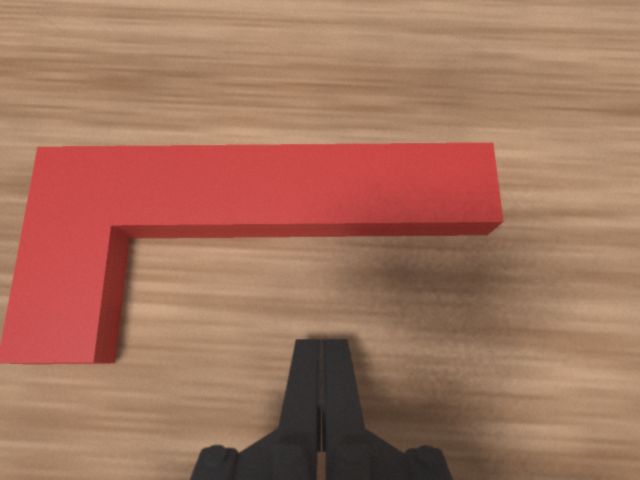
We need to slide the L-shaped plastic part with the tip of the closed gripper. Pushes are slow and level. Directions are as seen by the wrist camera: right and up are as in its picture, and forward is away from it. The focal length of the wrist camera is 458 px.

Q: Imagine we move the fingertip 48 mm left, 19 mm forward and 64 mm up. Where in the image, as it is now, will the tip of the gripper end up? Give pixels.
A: (180, 159)

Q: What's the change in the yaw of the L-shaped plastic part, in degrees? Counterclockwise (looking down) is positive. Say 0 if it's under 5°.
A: 0
